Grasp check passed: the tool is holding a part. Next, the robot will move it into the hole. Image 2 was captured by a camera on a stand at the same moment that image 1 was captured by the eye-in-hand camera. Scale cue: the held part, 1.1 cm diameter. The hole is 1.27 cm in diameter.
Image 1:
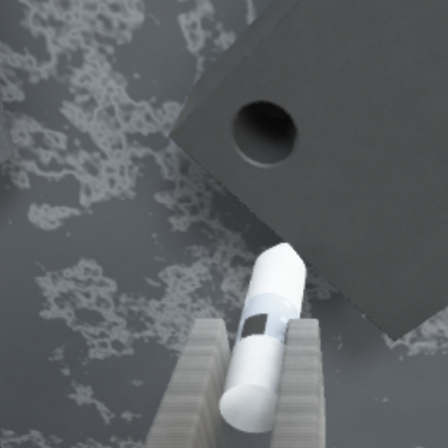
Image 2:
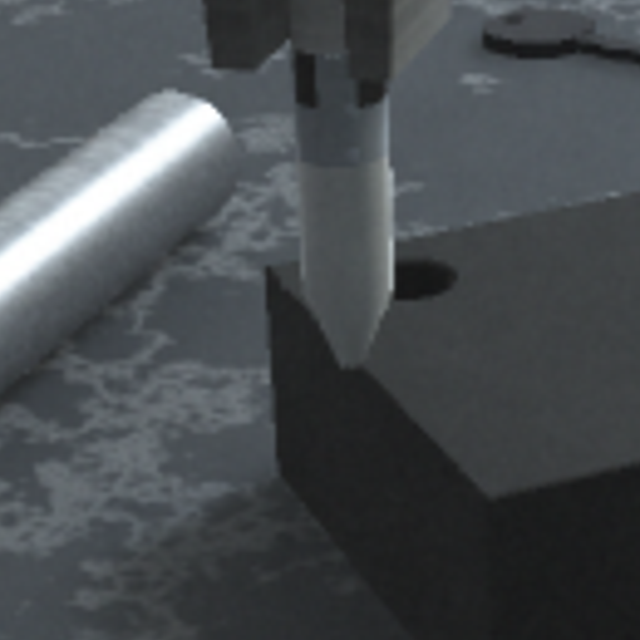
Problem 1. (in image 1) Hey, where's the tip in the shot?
(284, 248)
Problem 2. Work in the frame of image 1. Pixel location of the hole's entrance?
(264, 135)
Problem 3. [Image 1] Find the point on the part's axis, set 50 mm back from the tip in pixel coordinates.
(255, 393)
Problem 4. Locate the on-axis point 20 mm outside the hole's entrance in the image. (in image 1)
(251, 181)
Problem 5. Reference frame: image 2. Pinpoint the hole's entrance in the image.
(404, 278)
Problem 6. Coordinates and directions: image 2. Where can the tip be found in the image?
(351, 363)
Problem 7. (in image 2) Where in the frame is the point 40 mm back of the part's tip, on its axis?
(338, 45)
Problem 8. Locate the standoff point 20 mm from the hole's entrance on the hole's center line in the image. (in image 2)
(397, 134)
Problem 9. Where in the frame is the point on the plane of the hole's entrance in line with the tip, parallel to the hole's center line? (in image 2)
(351, 364)
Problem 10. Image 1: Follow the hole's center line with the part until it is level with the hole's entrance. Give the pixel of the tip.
(284, 247)
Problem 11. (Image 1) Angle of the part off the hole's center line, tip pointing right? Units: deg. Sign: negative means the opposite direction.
1
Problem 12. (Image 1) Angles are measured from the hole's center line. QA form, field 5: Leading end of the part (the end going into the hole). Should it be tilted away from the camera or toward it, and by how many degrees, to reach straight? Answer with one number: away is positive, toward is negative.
-2°
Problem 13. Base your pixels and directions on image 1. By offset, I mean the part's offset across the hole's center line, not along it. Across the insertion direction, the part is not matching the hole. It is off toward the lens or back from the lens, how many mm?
Back from the lens, 24.2 mm.
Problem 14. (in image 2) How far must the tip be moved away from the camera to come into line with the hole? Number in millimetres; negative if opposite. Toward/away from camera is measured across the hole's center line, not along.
24.8
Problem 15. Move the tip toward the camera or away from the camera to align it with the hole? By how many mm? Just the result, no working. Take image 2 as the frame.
Away, 24.8 mm
